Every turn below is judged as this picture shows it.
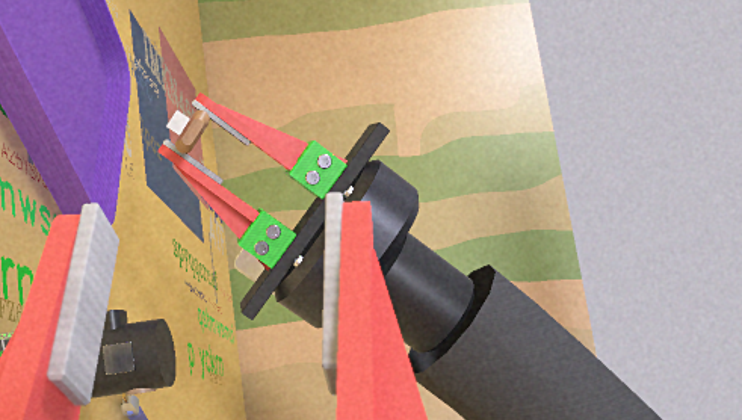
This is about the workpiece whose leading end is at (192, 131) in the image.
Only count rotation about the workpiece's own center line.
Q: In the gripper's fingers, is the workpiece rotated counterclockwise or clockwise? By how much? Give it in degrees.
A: counterclockwise, 3.1°
